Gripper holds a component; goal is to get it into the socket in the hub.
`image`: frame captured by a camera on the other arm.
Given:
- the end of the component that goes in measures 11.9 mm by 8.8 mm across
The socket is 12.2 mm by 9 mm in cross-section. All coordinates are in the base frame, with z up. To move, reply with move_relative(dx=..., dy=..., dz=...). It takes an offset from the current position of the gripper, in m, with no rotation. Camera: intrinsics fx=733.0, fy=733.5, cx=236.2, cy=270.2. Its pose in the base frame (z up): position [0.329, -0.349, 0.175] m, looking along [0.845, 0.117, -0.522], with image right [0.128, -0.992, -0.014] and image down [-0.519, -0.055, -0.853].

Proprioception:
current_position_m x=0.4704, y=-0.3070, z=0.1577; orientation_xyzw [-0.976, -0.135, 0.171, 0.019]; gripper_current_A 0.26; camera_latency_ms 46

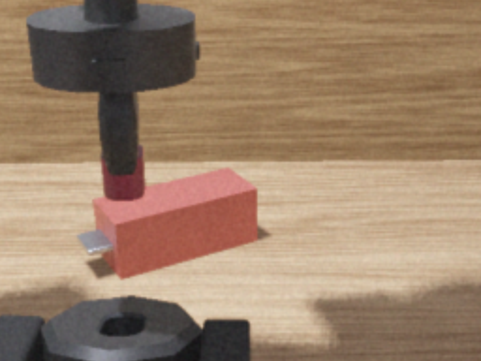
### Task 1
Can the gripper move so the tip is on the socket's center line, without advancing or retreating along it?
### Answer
move_relative(dx=-0.0084, dy=-0.0008, dz=0.0019)

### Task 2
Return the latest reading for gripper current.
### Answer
0.26 A
